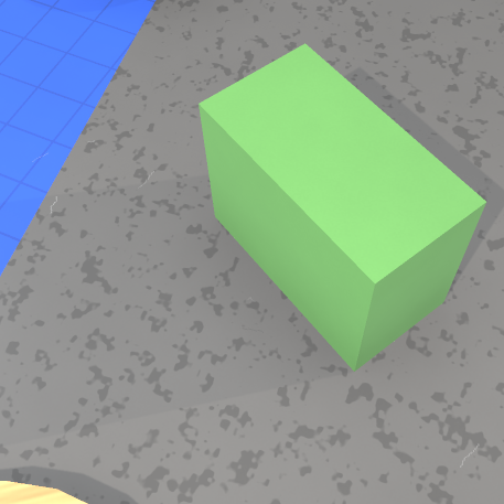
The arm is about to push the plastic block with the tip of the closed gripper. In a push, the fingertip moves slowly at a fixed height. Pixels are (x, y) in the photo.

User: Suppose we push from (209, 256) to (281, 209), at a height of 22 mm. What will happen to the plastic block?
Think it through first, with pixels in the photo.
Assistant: In the photo, it goes mostly right.
The center of mass is at (330, 210). Projected to the push's height, it's at (328, 228).
The push's line passes above the center of mass.
Pushing right, above the center of mass, turns it clockwise.
Answer: It slides, and turns clockwise by about 25° (seen from above).
